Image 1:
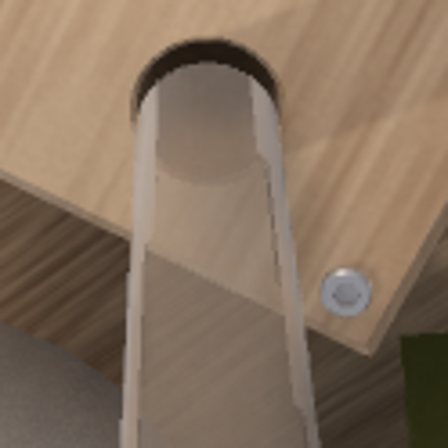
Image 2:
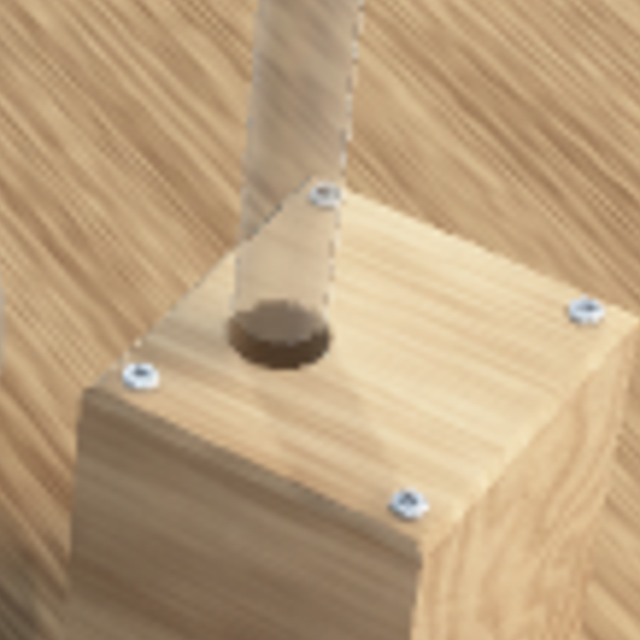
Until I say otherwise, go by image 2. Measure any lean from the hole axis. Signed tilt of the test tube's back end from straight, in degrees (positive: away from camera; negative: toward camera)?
-2.1°
